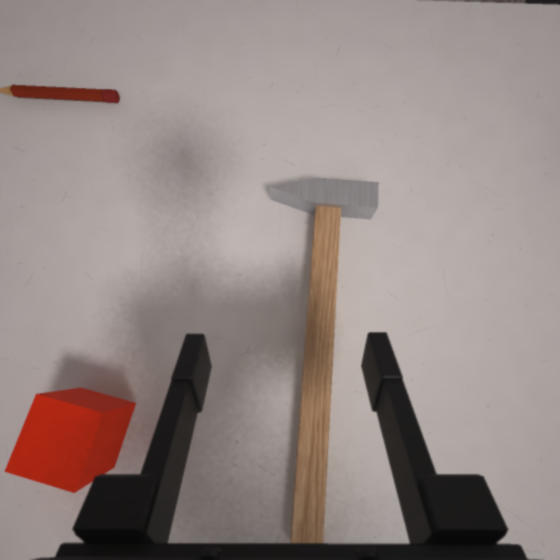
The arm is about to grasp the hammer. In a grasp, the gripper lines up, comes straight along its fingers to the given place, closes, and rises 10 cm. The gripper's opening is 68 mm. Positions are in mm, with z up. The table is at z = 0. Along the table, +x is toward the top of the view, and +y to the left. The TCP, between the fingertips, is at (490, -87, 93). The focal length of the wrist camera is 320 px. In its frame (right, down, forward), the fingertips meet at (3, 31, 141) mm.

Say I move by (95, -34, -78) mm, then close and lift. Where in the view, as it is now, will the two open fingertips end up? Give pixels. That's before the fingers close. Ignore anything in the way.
(286, 222) and (377, 221)

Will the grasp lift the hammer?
Yes.
